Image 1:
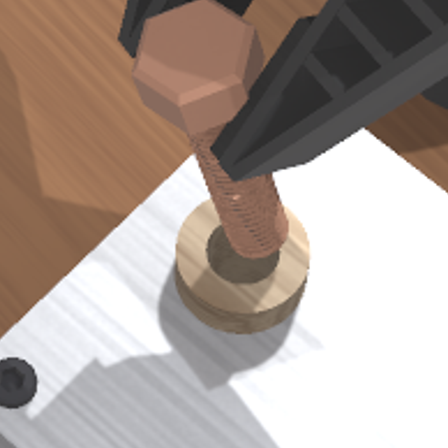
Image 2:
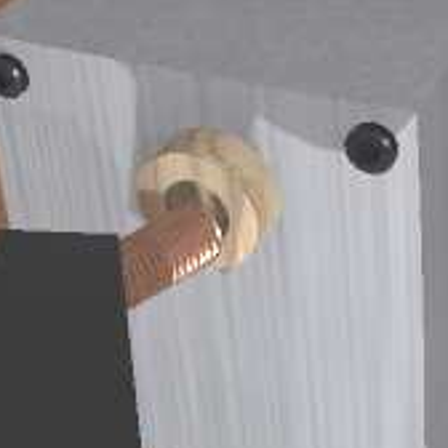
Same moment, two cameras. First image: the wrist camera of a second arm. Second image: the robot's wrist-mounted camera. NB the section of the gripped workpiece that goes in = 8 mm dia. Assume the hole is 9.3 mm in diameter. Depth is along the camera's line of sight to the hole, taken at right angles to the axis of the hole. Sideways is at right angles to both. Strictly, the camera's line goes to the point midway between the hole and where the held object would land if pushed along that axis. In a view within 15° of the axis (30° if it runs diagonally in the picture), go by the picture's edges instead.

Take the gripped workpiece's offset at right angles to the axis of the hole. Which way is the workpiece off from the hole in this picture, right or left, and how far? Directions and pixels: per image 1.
Right, 1.6 mm

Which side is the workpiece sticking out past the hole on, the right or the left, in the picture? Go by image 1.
right

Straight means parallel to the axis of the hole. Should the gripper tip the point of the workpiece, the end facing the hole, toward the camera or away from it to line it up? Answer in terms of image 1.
Away from it

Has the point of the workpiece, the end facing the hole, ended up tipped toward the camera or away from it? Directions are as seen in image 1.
Toward the camera

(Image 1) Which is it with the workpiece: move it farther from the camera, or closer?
Move it closer to the camera, 1.3 mm.

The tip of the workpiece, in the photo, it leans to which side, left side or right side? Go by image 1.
right

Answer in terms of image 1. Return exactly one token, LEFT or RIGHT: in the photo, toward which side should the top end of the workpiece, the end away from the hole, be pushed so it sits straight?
RIGHT
